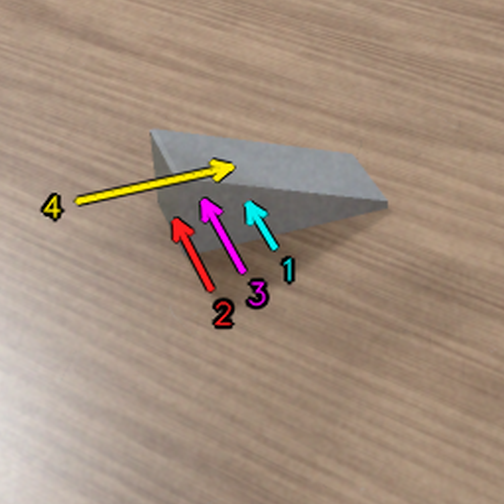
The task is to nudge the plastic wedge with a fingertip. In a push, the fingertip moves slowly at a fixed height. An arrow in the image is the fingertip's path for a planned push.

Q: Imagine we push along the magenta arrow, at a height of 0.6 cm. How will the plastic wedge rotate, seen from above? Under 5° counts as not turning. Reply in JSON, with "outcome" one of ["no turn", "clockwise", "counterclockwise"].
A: {"outcome": "clockwise"}
